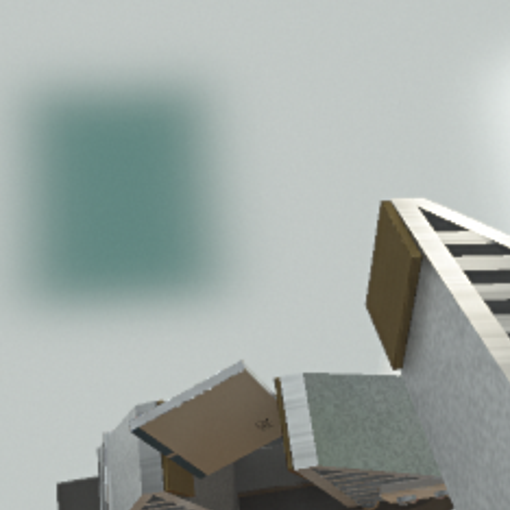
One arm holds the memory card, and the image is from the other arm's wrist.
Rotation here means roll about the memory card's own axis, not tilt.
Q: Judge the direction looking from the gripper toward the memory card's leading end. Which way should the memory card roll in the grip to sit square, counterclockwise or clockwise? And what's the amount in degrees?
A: Counterclockwise, 17 degrees
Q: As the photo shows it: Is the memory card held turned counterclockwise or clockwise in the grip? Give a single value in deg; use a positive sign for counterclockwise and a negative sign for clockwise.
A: +17
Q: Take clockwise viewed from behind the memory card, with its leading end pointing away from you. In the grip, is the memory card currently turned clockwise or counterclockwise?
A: Clockwise
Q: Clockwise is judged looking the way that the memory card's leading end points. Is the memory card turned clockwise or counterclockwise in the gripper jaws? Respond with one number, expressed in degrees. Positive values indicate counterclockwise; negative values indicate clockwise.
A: -17
